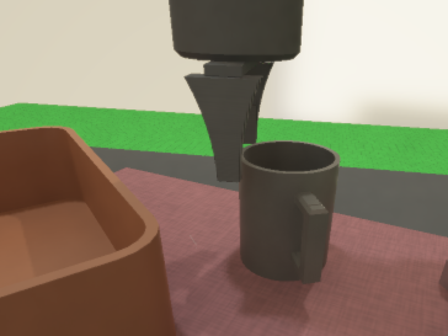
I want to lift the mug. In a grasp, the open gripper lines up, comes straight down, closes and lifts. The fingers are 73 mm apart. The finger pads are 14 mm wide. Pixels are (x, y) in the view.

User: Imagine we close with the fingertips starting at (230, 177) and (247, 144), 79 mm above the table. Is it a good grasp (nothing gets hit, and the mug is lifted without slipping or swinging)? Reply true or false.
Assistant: false
